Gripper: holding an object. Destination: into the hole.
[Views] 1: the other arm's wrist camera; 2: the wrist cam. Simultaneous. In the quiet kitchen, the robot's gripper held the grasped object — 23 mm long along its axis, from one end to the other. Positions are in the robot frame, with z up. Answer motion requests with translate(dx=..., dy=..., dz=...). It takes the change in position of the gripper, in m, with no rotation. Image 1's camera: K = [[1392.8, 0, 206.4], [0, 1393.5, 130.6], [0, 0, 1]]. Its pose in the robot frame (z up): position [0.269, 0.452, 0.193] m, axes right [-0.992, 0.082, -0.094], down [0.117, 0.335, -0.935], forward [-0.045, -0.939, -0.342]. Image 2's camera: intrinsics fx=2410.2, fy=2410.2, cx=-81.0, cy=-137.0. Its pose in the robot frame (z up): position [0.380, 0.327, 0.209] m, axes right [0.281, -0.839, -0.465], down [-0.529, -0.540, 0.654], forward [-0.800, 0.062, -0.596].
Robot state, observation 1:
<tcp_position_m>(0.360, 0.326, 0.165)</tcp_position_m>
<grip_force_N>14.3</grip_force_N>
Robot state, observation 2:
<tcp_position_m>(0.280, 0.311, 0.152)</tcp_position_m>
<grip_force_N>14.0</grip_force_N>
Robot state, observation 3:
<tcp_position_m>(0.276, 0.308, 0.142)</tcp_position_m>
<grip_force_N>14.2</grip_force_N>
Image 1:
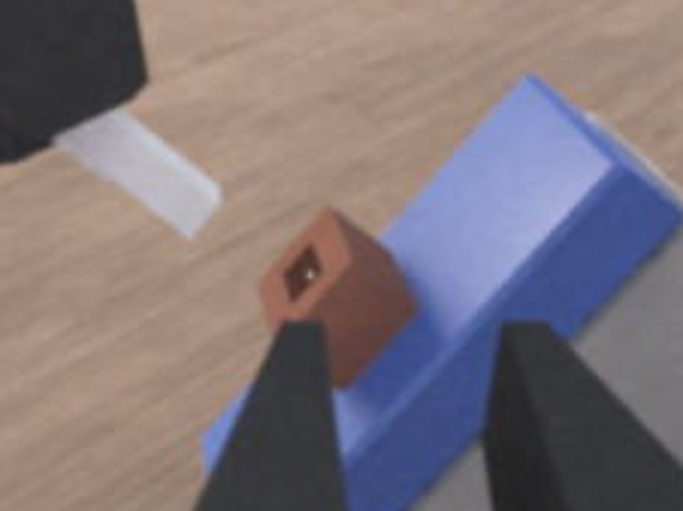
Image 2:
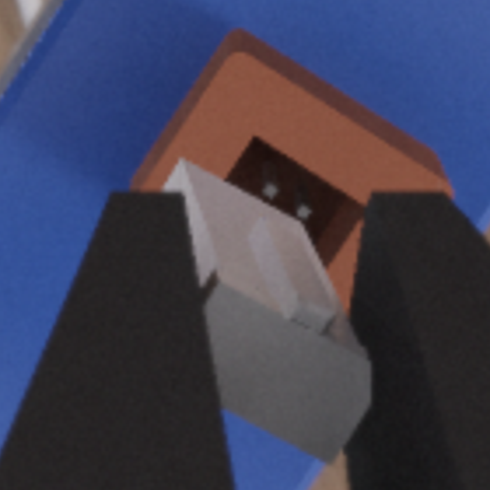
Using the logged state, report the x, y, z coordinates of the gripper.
(0.276, 0.308, 0.142)

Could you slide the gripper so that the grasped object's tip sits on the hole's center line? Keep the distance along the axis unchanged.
translate(dx=0.000, dy=-0.005, dz=0.000)

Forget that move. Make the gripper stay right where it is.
translate(dx=0.000, dy=0.000, dz=0.000)
